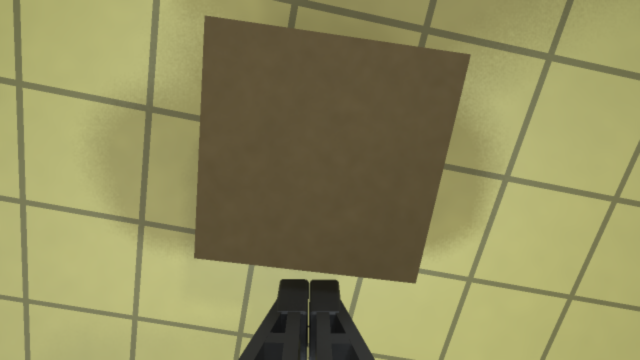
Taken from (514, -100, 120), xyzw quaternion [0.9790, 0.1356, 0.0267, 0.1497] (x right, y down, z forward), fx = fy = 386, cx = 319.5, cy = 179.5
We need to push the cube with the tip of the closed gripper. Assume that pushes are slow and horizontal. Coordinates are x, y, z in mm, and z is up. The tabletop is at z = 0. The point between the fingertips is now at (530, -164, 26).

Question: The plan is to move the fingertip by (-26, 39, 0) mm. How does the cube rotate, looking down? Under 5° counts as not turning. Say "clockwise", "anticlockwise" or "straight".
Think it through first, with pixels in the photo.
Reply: The push goes from (309, 301) to (249, 145).
In the photo, it goes mostly up.
The center of mass is at (320, 139).
The push's line passes left of the center of mass.
Pushing up, left of the center of mass, turns it clockwise.
Answer: clockwise
